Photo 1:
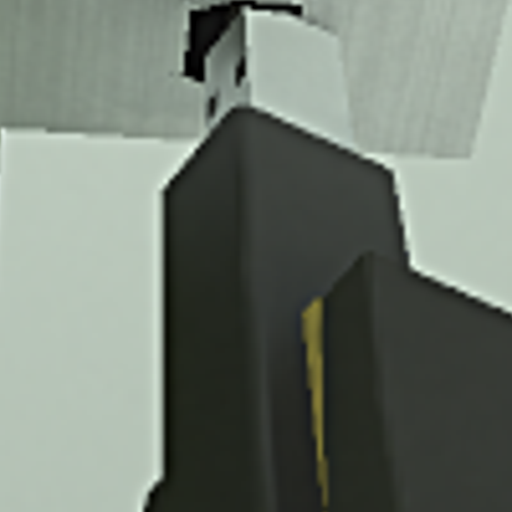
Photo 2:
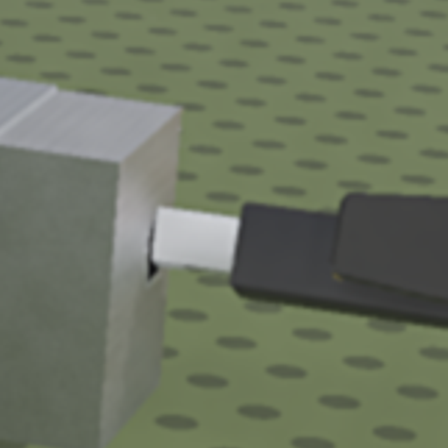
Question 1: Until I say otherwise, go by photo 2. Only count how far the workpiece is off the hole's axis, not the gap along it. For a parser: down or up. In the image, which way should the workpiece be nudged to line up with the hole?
down
